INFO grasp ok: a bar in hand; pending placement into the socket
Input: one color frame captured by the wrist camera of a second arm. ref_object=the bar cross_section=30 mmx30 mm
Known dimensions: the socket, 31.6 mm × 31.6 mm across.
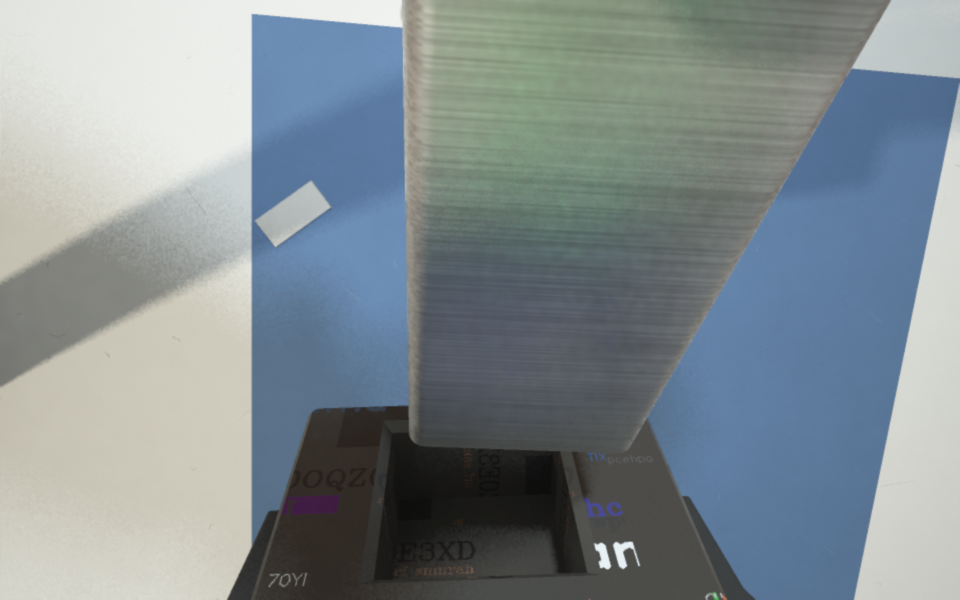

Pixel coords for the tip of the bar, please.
(516, 356)
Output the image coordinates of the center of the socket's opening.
(476, 486)
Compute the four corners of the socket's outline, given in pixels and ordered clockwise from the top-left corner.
(391, 426), (555, 420), (588, 565), (372, 573)
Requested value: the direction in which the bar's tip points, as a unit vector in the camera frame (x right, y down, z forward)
[-0.07, 0.66, 0.75]
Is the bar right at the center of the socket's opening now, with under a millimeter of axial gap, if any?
No
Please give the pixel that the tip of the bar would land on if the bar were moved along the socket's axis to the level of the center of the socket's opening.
(513, 485)
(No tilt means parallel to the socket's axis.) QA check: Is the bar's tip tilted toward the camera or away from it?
The tip is tilted 20° away from the camera.
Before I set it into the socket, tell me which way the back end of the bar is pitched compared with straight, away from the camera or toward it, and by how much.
Toward the camera by 20°
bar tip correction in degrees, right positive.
6
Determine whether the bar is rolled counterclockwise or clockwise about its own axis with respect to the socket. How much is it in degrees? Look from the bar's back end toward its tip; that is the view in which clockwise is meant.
Clockwise, 1 degree
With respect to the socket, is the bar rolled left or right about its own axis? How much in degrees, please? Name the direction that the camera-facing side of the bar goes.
Left, 1 degree
